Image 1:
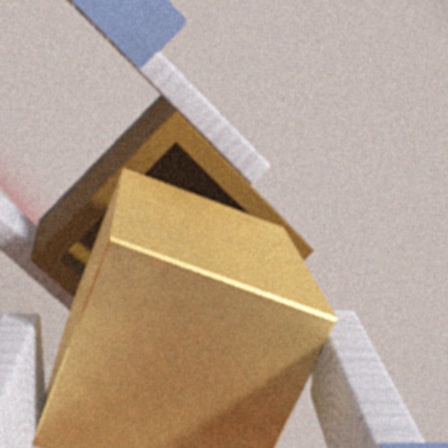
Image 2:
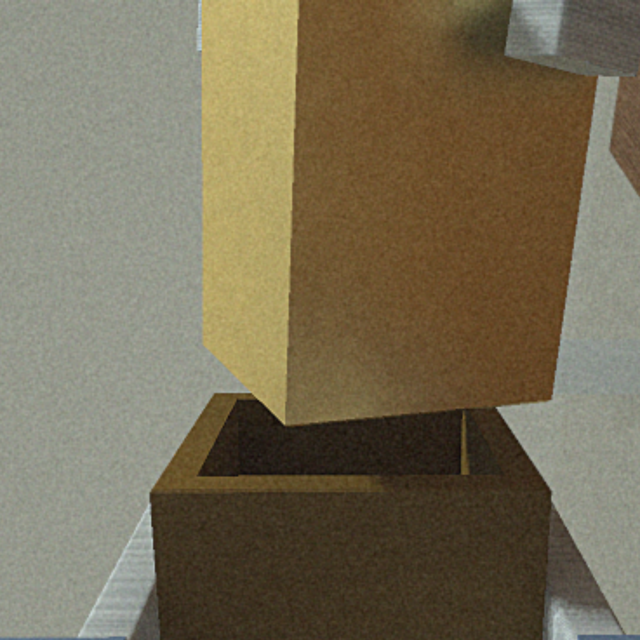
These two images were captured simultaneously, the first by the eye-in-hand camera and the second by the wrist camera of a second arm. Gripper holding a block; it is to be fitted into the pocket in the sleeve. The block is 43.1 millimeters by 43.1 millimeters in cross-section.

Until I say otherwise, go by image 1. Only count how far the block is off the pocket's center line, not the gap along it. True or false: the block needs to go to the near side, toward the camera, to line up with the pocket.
True

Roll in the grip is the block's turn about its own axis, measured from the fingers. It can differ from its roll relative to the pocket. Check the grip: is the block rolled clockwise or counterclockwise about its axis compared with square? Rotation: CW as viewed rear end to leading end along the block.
clockwise

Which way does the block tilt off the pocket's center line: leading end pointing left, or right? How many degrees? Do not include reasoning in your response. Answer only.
5 deg right

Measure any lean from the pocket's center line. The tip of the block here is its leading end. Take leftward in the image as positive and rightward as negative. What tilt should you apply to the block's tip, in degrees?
5°

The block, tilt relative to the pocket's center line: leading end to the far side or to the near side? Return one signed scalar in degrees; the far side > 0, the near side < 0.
2

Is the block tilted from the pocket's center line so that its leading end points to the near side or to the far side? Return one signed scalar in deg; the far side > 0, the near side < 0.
2

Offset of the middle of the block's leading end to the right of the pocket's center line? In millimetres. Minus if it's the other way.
-2

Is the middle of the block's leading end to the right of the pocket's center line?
no

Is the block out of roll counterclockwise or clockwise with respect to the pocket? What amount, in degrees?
24 deg counterclockwise

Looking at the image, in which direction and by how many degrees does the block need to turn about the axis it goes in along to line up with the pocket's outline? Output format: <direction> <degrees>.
clockwise 24
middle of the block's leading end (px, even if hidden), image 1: (173, 274)
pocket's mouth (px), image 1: (175, 255)
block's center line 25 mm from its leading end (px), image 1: (176, 310)
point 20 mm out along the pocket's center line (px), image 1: (184, 280)
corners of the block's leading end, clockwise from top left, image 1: (124, 170), (280, 228), (218, 369), (68, 318)
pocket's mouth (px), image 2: (349, 431)
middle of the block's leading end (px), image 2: (364, 372)
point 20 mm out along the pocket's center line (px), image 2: (349, 312)
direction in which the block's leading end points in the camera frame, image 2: [-0.05, 0.94, 0.33]
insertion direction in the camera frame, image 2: [0.01, 0.96, 0.27]
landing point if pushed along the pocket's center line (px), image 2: (364, 431)
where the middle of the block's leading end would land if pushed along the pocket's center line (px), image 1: (169, 261)

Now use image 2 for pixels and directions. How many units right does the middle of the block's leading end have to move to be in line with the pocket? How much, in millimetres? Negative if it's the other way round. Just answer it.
-2

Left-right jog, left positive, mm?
2 mm

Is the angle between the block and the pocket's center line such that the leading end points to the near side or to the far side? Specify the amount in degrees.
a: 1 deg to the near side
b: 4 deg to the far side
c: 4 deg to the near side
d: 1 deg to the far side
b

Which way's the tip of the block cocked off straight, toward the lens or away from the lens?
Away
